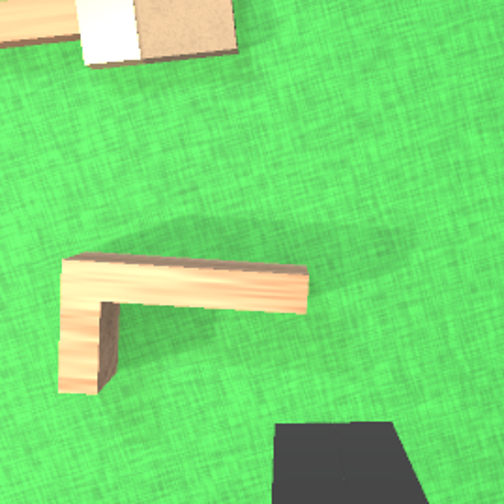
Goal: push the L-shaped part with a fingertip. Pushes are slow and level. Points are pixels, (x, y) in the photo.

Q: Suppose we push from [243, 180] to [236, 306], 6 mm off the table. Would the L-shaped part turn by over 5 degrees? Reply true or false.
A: true

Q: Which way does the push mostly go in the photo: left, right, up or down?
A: down
